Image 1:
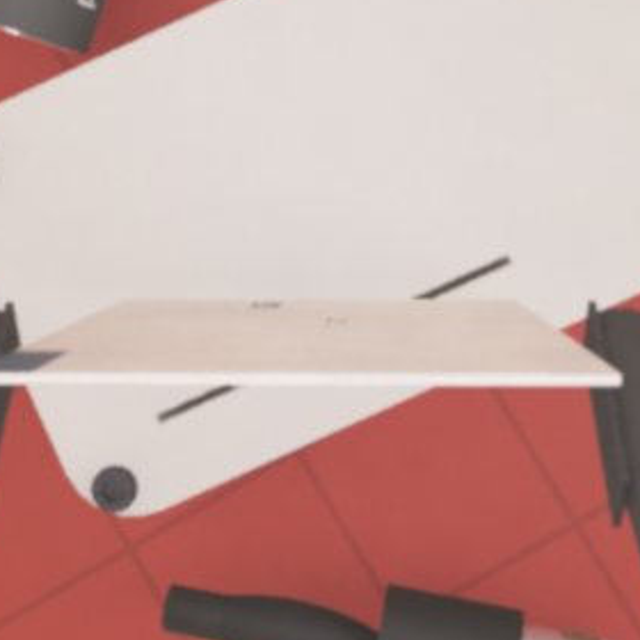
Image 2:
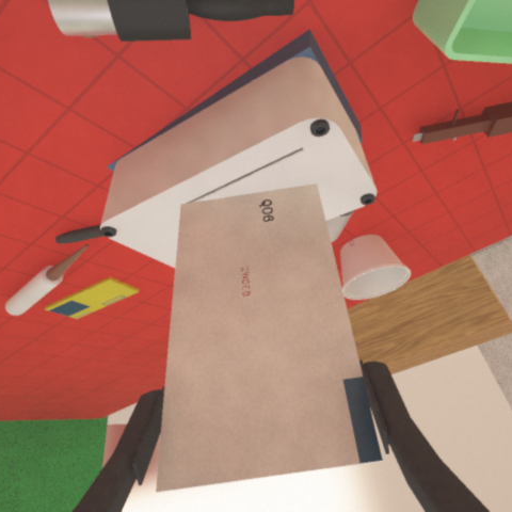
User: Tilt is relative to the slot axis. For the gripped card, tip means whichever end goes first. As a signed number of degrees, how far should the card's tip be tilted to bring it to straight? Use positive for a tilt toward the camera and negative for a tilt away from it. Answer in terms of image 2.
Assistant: +2°
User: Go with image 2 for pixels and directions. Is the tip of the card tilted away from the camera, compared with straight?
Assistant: Yes
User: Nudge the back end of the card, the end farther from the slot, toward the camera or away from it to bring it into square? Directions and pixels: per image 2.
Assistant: Away from it
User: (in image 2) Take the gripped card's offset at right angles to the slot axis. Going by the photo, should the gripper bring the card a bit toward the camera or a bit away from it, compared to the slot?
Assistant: A bit toward the camera, 5.1 mm.
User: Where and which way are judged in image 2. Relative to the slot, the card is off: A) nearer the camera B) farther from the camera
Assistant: B
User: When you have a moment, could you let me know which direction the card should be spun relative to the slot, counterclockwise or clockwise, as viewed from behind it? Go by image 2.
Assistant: Counterclockwise
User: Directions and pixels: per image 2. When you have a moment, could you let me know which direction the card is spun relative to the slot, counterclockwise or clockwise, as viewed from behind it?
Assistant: Clockwise
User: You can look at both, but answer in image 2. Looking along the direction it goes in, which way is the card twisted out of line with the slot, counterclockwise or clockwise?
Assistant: It's twisted 24° clockwise out of line.
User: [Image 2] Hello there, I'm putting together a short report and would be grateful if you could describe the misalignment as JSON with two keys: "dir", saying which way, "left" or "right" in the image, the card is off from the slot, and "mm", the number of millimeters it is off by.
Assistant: {"dir": "right", "mm": 2.8}
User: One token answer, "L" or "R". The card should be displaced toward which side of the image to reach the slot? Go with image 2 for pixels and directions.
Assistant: L
